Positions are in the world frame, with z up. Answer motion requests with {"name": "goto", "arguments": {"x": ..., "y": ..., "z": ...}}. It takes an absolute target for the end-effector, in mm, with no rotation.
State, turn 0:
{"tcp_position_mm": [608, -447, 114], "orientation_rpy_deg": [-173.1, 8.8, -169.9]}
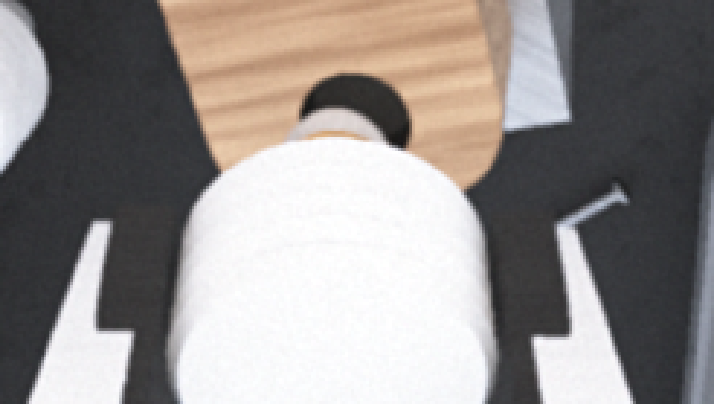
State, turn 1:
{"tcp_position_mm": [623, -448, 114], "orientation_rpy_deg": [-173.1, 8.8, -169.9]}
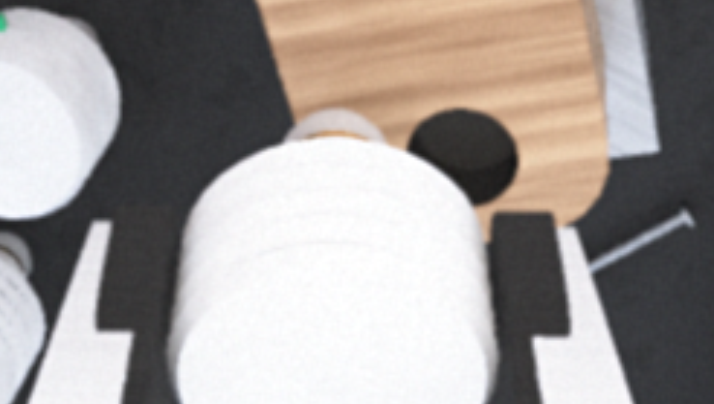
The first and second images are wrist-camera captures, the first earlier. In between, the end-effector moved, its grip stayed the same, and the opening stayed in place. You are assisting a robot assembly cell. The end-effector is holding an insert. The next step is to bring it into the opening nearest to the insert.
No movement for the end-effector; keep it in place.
{"name": "goto", "arguments": {"x": 623, "y": -448, "z": 114}}
